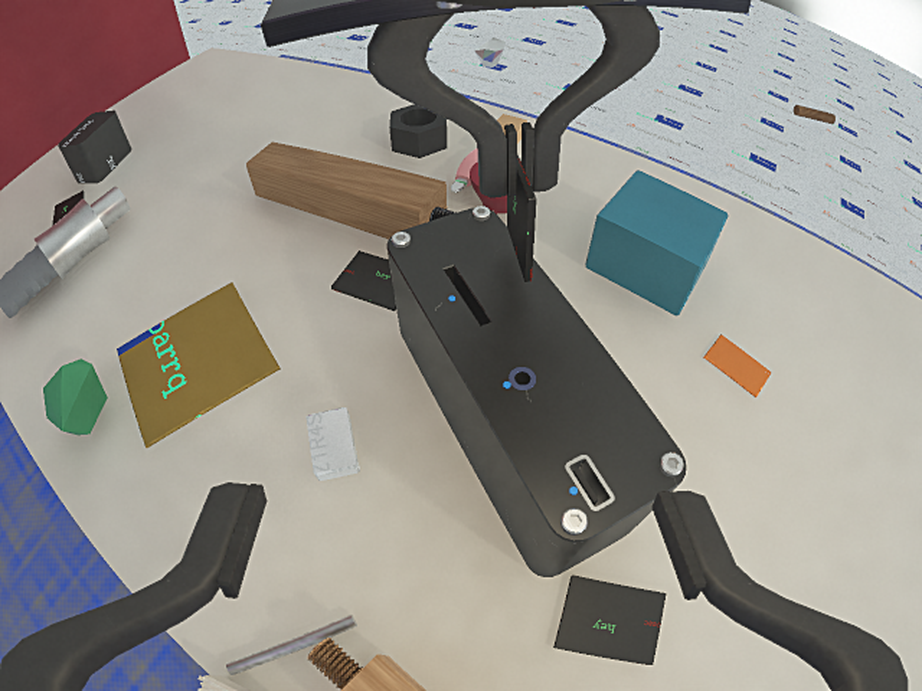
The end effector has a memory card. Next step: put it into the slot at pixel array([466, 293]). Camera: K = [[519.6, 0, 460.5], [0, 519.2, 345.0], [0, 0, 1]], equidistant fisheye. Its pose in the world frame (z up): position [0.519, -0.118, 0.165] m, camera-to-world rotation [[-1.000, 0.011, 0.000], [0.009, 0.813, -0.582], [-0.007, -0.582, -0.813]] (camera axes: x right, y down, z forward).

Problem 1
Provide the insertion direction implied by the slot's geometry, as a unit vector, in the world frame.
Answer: [0.00, 0.00, -1.00]
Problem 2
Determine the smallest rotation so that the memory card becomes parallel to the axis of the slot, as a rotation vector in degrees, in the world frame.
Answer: [2, -3, 0]
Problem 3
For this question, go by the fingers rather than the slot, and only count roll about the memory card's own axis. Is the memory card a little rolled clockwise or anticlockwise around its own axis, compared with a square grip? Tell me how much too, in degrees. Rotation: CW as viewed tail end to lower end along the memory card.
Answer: 0°
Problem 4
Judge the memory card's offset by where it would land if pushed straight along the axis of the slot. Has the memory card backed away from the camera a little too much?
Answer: Yes
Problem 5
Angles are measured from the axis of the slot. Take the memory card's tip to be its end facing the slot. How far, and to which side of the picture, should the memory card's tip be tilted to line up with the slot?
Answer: 3° to the left
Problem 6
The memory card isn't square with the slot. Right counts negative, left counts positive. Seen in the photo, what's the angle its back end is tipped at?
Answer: 3°
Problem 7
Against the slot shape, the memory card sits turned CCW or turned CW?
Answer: CW
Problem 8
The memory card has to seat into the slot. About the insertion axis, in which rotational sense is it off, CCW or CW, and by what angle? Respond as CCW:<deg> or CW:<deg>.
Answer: CW:17
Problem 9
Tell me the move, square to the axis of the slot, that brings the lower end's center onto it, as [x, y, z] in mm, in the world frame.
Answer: [16.3, 11.2, 0.0]
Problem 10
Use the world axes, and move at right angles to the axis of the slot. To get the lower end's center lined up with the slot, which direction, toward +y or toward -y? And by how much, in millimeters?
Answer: 11.2 mm +y
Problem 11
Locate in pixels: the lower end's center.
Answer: (518, 253)
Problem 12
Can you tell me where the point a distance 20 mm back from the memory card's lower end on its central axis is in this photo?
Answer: (520, 204)
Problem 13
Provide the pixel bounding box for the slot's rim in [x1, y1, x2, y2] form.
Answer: [443, 265, 491, 325]
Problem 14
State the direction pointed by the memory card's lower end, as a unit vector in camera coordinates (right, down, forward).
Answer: [0.06, 0.55, 0.83]
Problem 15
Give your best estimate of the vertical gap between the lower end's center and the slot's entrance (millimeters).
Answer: 6.1
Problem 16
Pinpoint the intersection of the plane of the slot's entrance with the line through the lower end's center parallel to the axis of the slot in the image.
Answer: (517, 267)
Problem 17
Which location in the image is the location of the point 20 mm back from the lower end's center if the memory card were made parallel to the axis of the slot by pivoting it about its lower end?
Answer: (524, 202)
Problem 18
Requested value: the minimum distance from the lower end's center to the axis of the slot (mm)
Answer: 19.8
